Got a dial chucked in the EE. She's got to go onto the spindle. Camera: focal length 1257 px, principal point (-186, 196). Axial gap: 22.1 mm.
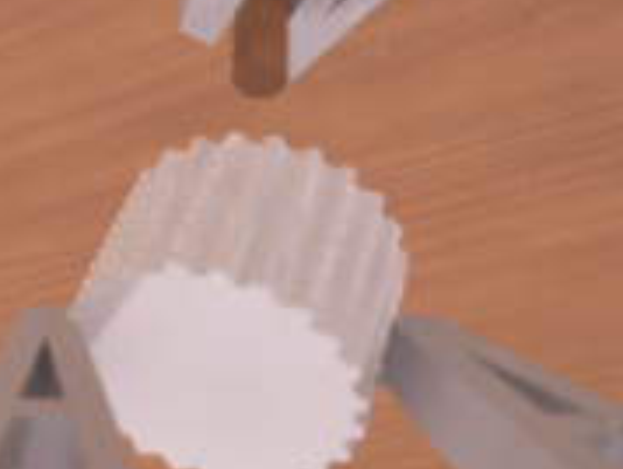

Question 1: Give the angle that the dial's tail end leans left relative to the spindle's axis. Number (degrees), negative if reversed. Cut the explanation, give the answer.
12.9

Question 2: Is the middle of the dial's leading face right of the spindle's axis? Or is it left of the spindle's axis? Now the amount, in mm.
Right, 0.2 mm

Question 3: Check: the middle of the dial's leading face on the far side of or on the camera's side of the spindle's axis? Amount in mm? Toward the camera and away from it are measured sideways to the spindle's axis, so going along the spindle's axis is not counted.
Far side, 3.2 mm

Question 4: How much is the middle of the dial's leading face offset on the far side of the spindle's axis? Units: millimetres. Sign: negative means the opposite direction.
3.2

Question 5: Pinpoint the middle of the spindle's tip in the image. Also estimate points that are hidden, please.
(260, 75)

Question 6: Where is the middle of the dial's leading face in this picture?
(259, 244)

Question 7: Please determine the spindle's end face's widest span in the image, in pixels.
58 px

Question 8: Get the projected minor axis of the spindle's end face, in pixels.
46 px

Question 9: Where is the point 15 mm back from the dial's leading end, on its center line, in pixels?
(213, 362)

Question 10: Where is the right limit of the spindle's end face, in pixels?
(289, 75)

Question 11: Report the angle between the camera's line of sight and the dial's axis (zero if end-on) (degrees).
41.8 deg

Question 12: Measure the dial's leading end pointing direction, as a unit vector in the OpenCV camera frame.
[0.47, -0.60, 0.65]

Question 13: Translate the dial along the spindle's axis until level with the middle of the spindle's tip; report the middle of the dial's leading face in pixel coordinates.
(261, 103)

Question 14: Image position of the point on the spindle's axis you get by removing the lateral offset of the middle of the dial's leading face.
(257, 215)

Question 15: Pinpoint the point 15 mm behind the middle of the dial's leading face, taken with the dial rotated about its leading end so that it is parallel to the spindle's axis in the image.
(257, 367)
